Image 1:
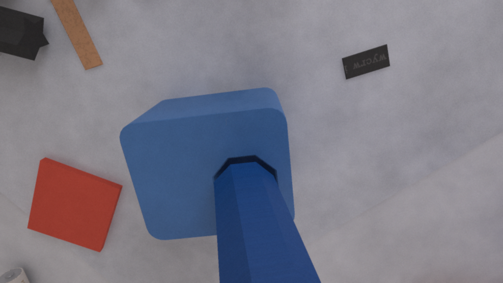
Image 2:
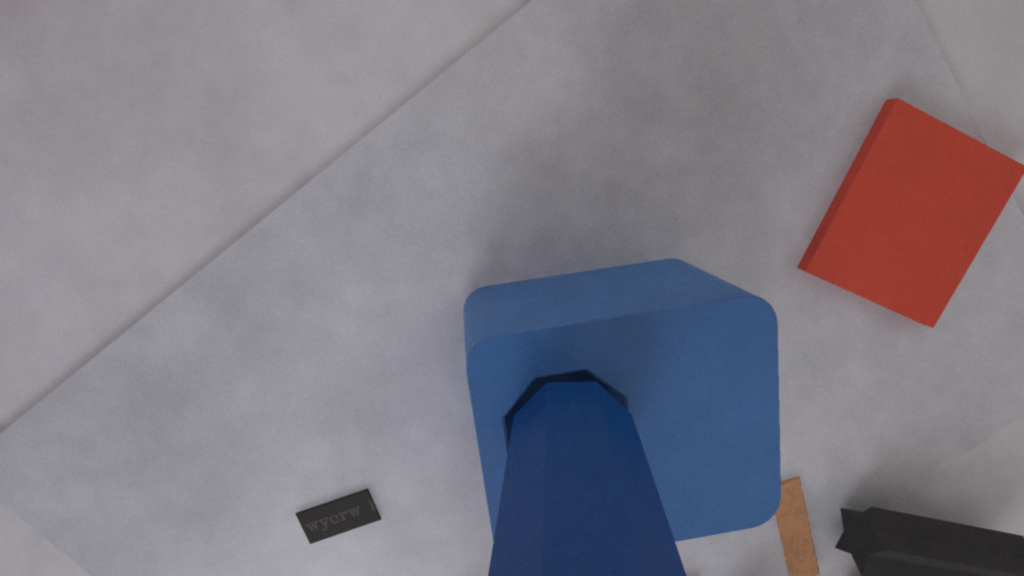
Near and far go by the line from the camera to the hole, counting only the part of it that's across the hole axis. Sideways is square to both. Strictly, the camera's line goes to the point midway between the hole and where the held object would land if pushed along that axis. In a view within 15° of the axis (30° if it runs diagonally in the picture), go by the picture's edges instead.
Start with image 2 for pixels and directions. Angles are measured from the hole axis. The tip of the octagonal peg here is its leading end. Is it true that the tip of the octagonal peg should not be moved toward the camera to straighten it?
No
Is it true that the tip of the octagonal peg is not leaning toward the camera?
Yes
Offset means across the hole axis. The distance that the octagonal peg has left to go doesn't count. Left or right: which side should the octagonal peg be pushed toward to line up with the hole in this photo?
left
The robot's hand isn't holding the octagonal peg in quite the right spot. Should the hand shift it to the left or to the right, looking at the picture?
It should shift it to the left.
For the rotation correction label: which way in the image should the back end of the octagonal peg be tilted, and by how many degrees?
Right, 8°
